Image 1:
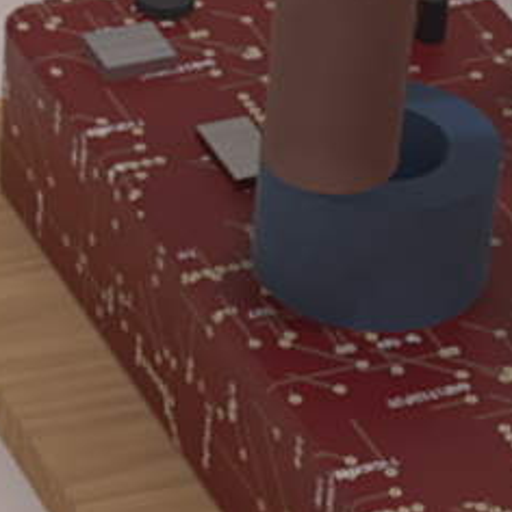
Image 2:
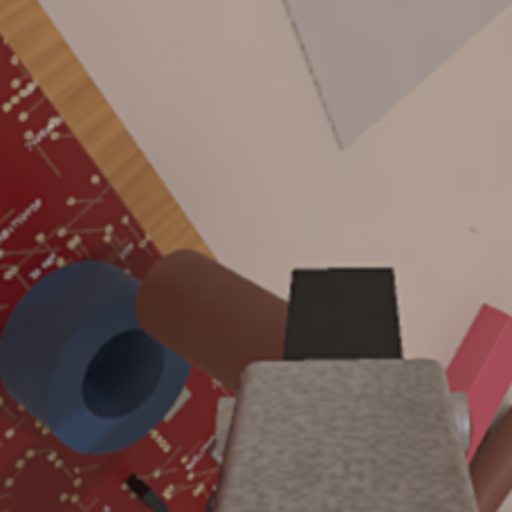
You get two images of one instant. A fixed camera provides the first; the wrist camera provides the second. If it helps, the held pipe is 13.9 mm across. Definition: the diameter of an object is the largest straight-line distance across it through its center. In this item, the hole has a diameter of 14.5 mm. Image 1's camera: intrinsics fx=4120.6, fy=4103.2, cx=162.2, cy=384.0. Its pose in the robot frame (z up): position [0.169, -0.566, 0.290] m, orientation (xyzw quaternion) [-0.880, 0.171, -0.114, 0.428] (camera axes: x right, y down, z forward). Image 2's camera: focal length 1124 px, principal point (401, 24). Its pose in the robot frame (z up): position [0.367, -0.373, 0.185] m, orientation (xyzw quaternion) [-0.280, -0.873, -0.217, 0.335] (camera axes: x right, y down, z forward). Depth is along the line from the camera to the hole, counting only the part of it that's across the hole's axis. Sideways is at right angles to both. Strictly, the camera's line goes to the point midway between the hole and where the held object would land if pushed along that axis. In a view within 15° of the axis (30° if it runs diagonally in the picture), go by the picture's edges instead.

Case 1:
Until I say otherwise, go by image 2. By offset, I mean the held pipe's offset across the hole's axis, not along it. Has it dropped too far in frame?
No
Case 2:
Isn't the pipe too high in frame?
Yes
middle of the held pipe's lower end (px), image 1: (329, 155)
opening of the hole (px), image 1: (381, 142)
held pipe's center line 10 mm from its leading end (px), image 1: (337, 73)
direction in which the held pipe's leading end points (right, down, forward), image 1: [-0.05, 0.79, 0.61]
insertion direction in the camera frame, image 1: [-0.05, 0.79, 0.61]
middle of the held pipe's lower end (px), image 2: (175, 293)
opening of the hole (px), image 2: (124, 374)
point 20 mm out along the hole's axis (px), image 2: (199, 430)
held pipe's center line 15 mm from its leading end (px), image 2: (236, 331)
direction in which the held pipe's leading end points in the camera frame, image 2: [-0.71, -0.19, 0.68]
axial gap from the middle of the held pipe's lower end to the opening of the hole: 7.8 mm
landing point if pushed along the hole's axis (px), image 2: (147, 275)
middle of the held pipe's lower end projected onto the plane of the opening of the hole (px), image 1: (323, 217)
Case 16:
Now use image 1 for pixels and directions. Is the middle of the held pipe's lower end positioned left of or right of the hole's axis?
left
